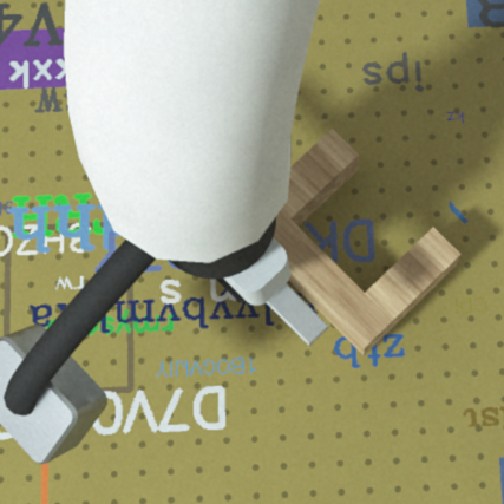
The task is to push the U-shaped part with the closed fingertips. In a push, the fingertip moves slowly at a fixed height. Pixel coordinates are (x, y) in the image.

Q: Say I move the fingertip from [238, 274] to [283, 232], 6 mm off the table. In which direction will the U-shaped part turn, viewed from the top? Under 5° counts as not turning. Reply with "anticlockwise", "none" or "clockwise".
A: clockwise
